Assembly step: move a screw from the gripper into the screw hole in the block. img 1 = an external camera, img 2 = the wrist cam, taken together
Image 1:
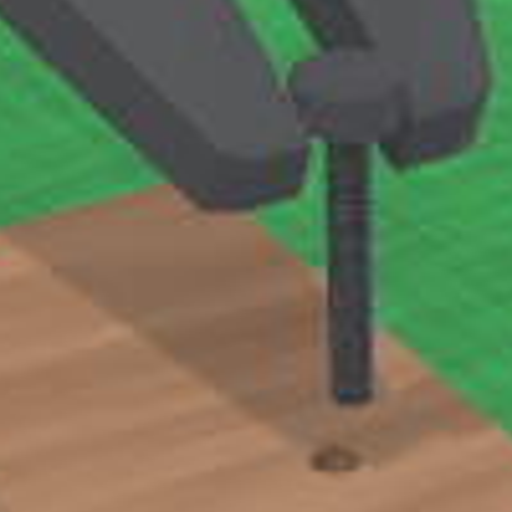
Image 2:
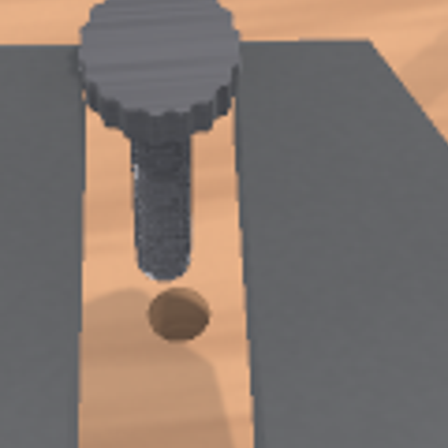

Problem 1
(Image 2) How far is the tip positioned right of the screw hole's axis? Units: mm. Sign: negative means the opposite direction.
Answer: -0.7

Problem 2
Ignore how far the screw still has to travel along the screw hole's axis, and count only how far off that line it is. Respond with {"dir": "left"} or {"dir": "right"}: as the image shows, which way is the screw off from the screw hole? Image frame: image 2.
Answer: {"dir": "left"}

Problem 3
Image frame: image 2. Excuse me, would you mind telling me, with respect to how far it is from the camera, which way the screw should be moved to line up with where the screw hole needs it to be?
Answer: Nearer the camera

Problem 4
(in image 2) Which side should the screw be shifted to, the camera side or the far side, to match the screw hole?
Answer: The camera side, 1.3 mm.

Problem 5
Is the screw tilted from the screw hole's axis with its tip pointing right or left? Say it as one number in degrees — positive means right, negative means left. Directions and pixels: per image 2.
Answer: -2.2

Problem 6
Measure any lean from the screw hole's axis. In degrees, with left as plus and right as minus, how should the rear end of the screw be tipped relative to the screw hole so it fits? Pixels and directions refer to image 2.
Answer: +2.2°
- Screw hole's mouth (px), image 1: (335, 460)
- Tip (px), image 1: (352, 396)
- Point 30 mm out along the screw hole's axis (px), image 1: (346, 153)
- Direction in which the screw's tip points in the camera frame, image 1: [0.01, 0.77, 0.63]
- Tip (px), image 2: (163, 258)
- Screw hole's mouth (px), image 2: (179, 314)
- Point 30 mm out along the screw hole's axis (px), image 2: (158, 113)
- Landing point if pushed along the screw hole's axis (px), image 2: (168, 299)
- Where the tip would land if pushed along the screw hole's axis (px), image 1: (349, 465)
